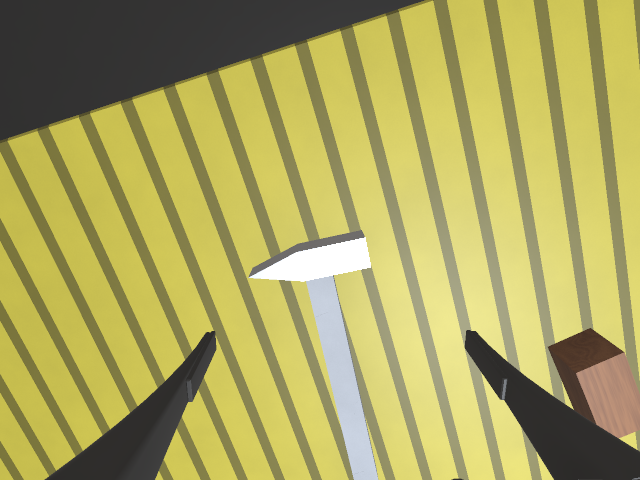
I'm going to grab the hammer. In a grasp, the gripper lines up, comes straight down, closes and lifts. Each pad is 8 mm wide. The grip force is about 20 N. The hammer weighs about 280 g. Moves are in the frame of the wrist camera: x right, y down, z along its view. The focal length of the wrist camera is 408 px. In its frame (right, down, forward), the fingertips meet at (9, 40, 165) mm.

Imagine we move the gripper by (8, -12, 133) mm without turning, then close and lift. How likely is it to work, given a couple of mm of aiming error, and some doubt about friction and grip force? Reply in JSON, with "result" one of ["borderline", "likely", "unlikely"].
{"result": "borderline"}
